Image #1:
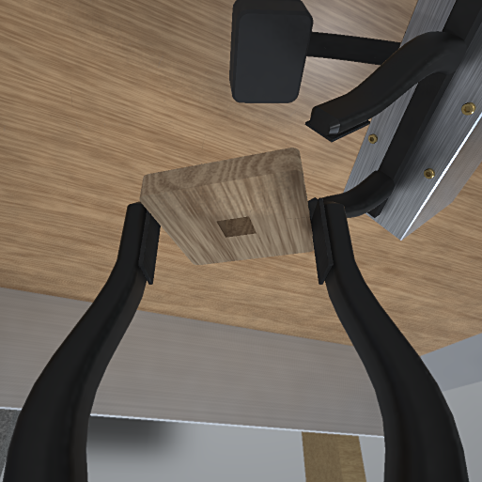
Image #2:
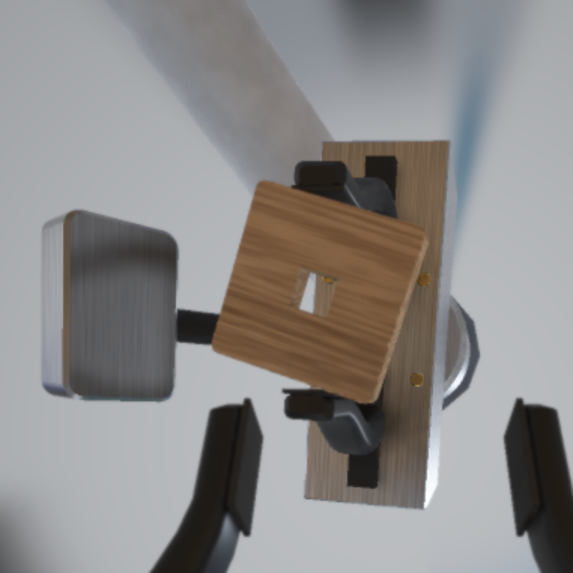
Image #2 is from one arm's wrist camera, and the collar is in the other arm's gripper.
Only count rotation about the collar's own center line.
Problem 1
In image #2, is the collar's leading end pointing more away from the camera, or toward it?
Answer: toward
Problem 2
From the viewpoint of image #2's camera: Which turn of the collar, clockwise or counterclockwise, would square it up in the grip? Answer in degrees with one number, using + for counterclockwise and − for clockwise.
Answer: 15
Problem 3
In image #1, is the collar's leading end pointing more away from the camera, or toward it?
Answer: away
